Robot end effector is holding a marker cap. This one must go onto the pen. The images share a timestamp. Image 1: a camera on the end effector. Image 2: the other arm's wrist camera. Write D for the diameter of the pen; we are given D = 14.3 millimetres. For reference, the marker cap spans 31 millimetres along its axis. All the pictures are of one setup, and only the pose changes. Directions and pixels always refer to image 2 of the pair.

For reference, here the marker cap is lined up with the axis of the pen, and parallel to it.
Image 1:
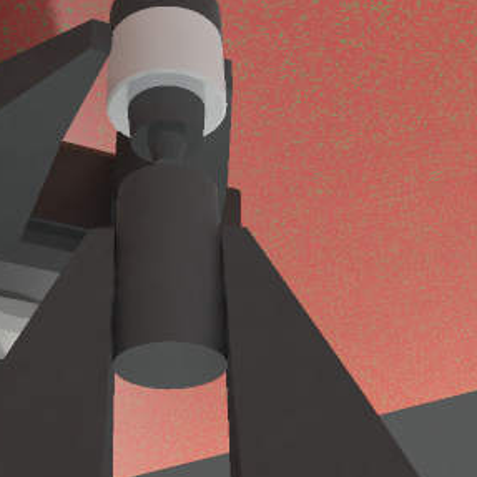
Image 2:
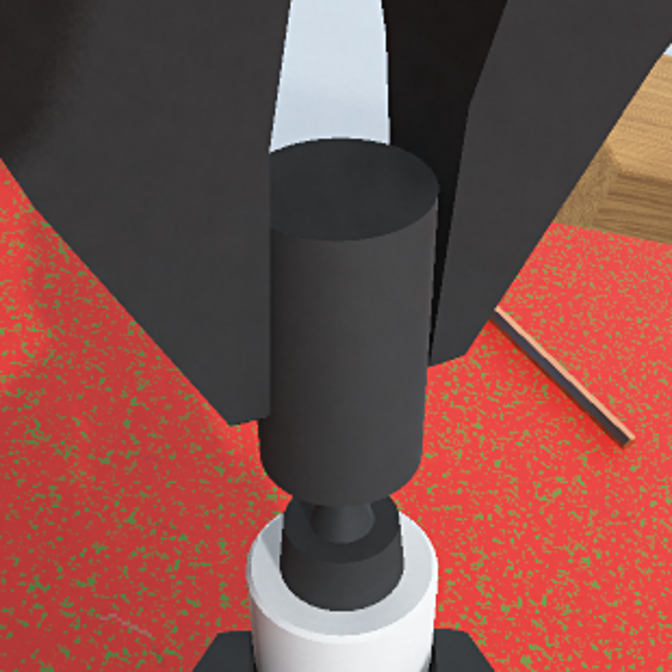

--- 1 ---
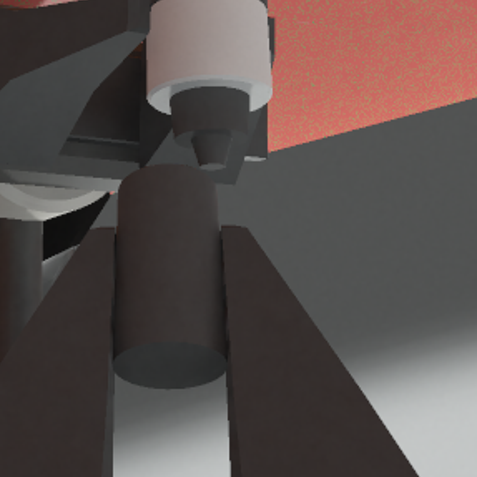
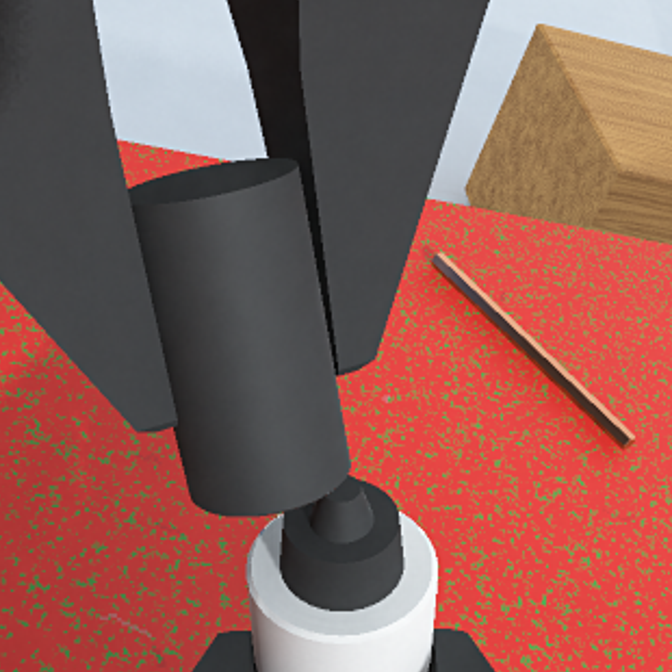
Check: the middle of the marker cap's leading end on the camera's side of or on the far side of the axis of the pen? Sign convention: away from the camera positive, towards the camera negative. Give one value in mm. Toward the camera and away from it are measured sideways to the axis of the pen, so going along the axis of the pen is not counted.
-2.5
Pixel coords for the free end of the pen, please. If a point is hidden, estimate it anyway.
(341, 487)
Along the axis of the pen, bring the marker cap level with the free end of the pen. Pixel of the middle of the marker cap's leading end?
(272, 507)
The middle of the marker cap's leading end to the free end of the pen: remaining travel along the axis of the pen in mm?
4.3 mm

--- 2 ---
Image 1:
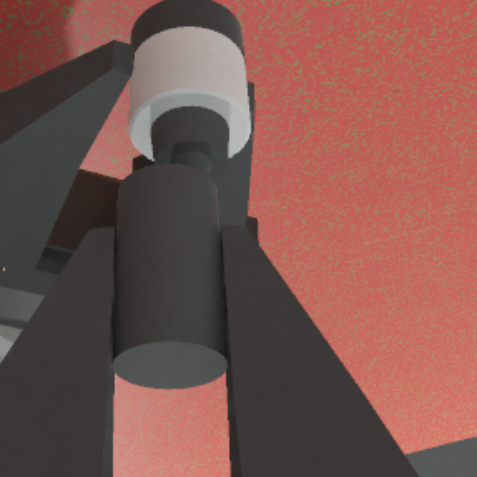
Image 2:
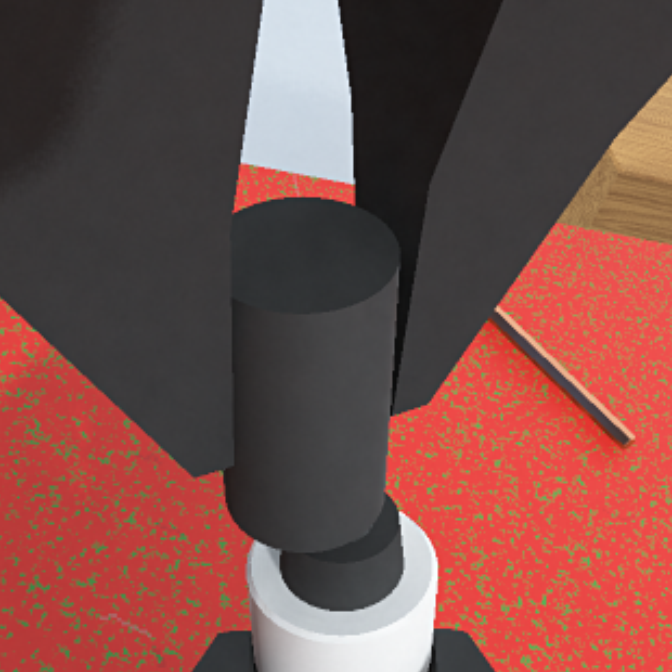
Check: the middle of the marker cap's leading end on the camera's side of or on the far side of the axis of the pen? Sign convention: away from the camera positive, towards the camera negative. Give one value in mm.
-1.6
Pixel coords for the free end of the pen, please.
(341, 487)
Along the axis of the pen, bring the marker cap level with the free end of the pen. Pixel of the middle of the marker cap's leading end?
(305, 499)
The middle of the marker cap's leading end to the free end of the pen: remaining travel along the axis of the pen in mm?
1.1 mm

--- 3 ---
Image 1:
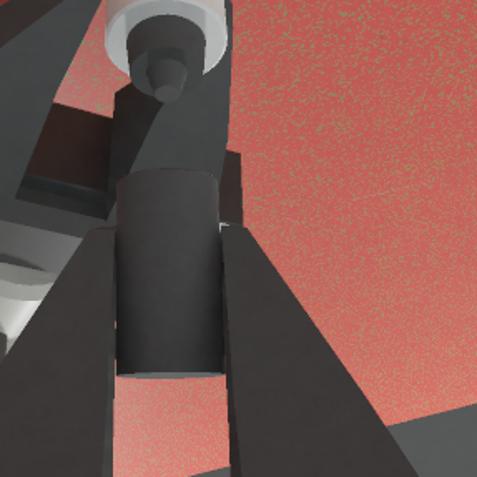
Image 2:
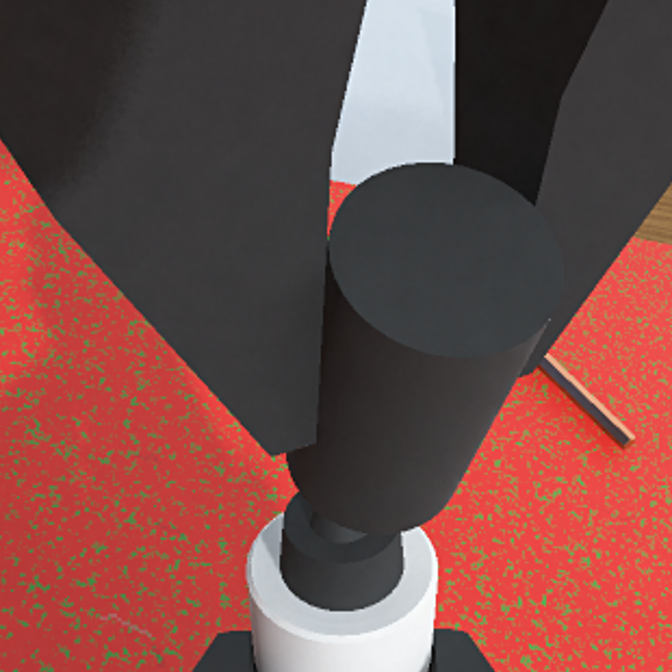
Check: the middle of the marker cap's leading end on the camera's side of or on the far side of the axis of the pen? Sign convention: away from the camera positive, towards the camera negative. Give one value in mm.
-7.5
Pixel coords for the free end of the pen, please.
(341, 487)
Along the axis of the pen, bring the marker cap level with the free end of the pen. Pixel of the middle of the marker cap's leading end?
(371, 540)
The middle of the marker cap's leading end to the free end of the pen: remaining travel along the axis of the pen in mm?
12.3 mm

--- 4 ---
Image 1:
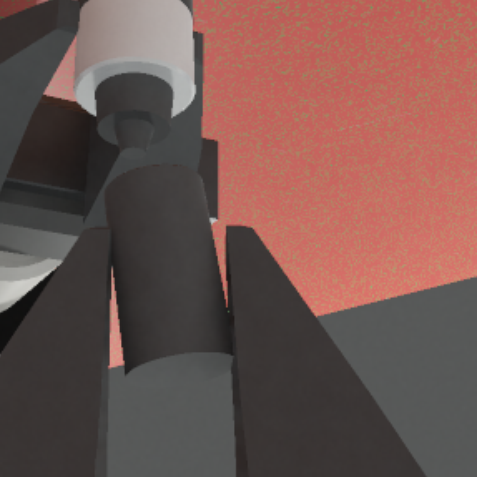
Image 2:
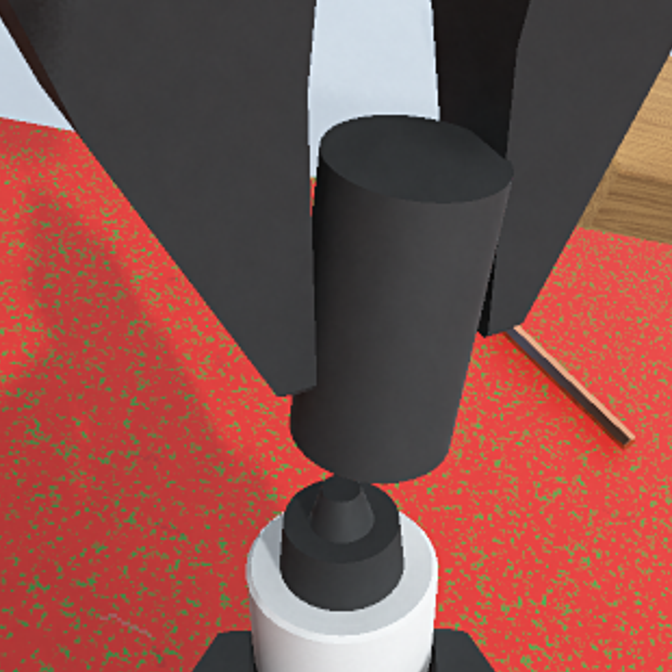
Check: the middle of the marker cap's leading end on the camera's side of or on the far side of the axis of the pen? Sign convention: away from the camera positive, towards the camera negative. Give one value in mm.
1.6
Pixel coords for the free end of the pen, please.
(341, 487)
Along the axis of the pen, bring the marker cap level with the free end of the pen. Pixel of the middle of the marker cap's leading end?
(369, 477)
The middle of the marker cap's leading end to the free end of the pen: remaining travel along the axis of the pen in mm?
6.8 mm

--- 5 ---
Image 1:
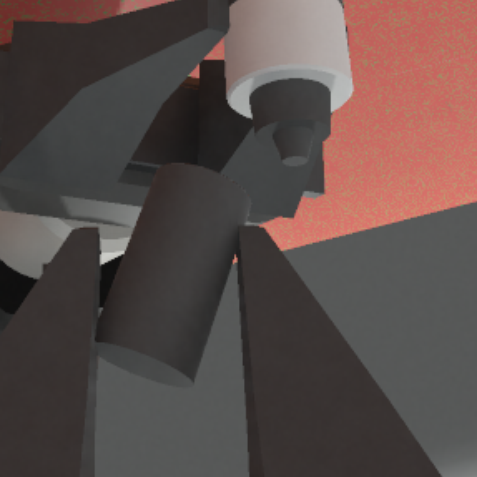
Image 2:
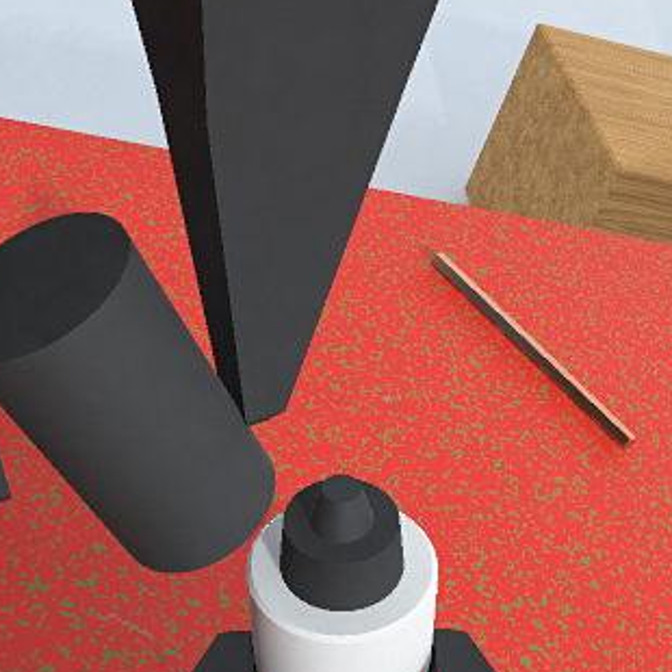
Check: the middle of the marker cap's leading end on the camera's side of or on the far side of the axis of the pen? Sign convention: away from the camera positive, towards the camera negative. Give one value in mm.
-5.3
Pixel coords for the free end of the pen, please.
(341, 487)
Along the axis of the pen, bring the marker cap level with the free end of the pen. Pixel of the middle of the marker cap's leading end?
(203, 534)
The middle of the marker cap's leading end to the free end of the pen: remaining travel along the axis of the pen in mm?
4.6 mm
